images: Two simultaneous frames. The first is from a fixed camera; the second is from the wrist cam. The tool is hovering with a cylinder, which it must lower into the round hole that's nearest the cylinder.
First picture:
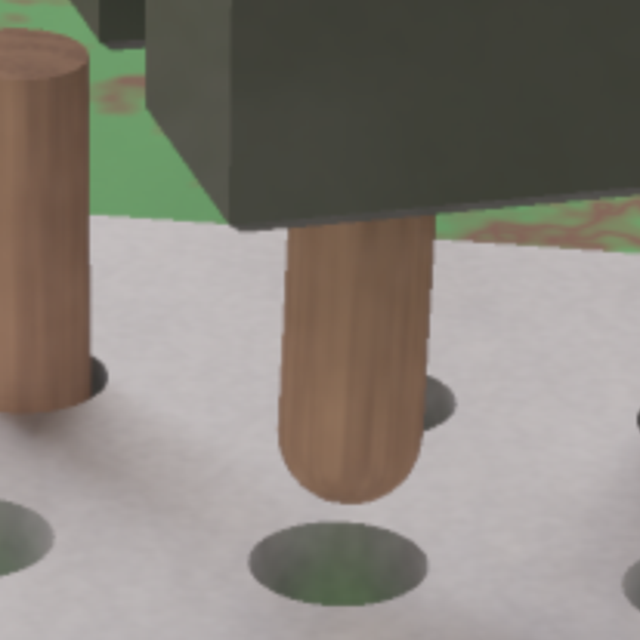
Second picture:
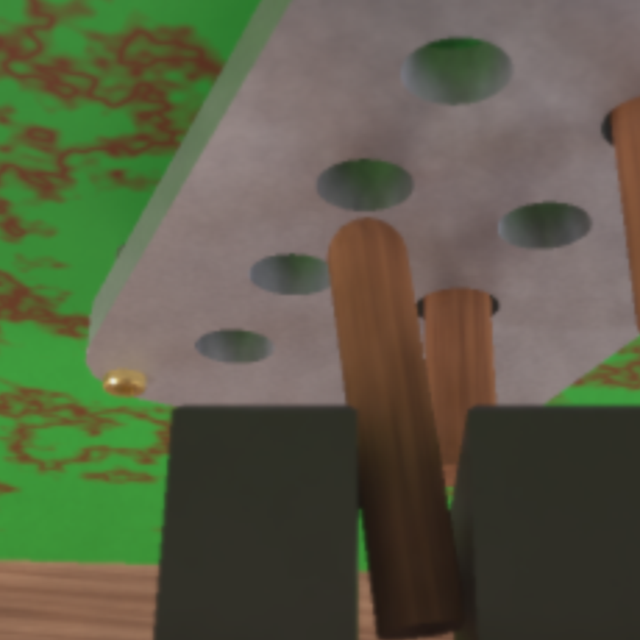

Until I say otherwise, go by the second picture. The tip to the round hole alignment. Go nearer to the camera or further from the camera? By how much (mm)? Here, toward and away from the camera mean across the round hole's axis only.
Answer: 0.2 mm nearer
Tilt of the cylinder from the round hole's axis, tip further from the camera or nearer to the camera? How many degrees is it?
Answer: 4 deg nearer
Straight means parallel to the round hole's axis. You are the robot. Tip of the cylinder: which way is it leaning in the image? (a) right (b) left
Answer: b
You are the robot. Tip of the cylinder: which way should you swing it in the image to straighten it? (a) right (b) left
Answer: a
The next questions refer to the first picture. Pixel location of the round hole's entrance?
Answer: (338, 563)
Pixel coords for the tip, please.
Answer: (346, 499)
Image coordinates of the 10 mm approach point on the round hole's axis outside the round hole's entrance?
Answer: (343, 367)
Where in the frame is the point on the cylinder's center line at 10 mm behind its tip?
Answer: (358, 289)
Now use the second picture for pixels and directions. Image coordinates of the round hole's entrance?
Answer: (365, 186)
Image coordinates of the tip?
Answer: (362, 222)
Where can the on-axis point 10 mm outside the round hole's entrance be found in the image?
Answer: (365, 293)
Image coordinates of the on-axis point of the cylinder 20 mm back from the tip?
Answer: (397, 460)
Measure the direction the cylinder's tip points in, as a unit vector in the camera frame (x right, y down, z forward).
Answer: [-0.13, -0.87, 0.47]
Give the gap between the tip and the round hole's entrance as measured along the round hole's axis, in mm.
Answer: 3.4
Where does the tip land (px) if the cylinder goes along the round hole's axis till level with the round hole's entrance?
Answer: (362, 187)
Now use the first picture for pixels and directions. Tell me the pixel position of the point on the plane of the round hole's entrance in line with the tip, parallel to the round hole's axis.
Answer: (344, 565)
